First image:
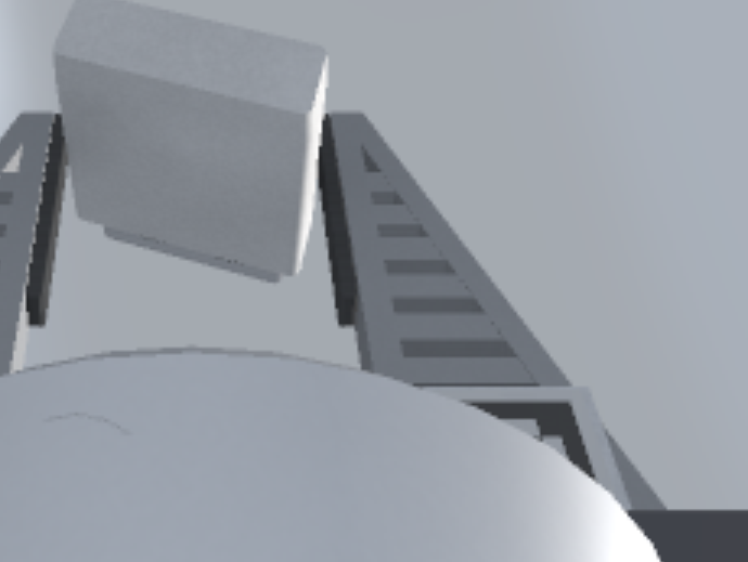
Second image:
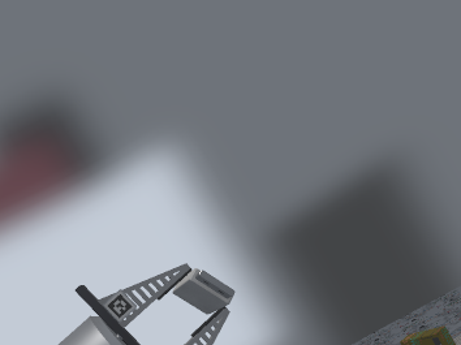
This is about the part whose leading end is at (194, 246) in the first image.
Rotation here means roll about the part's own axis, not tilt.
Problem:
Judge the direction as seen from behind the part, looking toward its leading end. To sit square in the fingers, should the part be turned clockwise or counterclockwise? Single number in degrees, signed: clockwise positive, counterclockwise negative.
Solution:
-16.6
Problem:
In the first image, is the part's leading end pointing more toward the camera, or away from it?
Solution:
away
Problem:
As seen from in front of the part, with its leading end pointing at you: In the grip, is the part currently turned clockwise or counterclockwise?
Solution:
counterclockwise
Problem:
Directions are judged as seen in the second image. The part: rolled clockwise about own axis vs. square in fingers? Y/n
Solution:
no
